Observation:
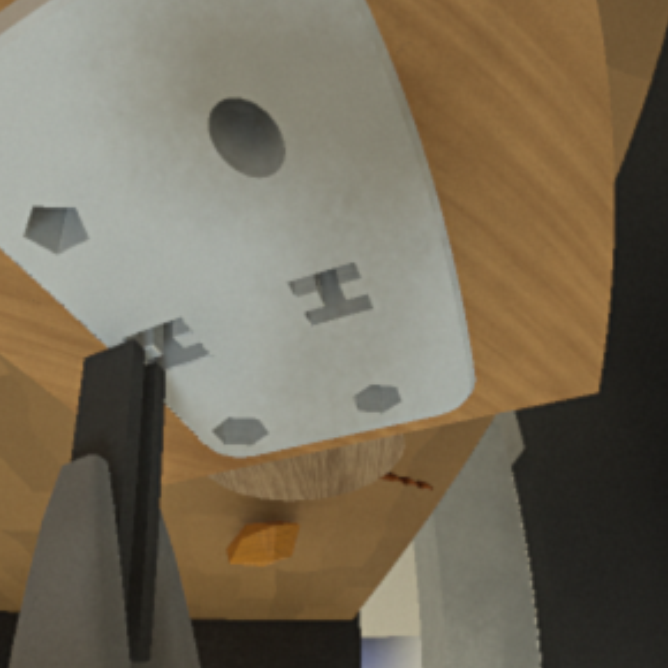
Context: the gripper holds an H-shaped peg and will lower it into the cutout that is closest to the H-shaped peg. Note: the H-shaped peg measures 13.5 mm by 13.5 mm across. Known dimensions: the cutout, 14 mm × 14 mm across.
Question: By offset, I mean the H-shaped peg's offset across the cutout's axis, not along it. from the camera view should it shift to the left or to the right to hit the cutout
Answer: to the right

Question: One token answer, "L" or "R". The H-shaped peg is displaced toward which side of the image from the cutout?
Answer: L

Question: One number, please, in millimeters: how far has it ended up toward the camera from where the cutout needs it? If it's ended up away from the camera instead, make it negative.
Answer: -6 mm
